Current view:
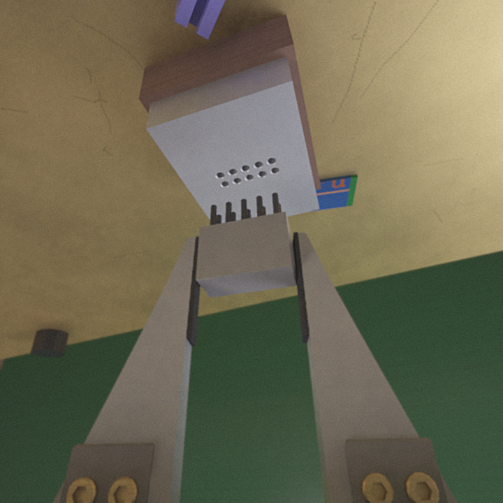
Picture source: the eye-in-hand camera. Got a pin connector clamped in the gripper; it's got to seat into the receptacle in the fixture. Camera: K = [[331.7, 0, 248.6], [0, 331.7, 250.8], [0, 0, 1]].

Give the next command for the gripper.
Tilt the pin connector's tail end 3° further from the camera, pivoting on its leading end. Roll it 3° anticlockwise, as seen from its tail end. Shift the pin connector 1.4 mm to the right and 7.3 mm further from the camera. Then push it straight in.
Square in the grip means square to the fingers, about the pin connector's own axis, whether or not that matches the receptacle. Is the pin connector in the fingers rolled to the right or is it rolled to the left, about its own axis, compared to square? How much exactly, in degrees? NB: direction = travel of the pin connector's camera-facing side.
left, 11°
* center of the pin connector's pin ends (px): (245, 205)
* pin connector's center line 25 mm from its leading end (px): (247, 271)
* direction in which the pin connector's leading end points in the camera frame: [-0.02, -0.82, 0.57]
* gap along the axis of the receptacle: 21.9 mm
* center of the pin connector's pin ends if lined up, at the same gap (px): (251, 219)
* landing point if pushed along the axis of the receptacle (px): (242, 159)
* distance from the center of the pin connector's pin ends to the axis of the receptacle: 7.5 mm
